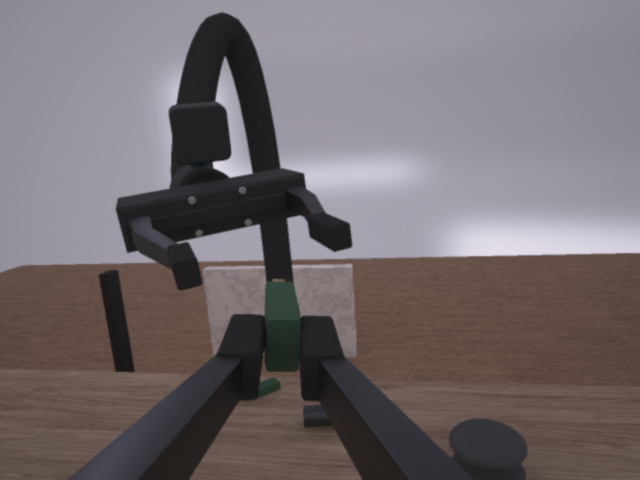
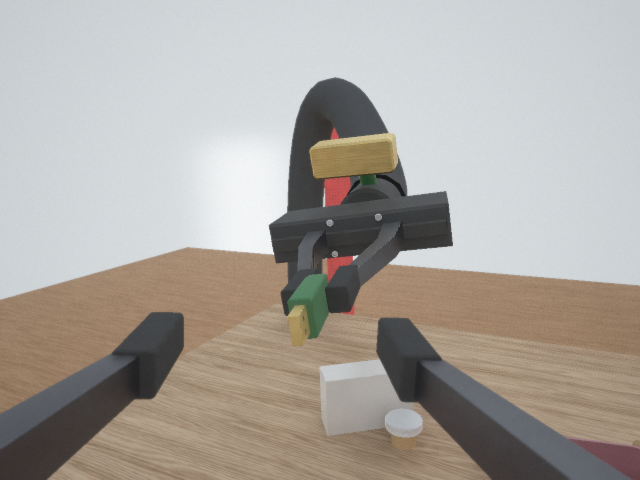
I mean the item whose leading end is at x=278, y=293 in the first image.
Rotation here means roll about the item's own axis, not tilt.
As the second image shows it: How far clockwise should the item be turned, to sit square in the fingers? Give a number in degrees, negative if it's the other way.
0
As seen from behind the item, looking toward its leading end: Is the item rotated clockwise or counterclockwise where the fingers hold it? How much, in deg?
0°
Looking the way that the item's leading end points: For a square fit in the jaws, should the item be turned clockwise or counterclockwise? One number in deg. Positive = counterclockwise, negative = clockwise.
0
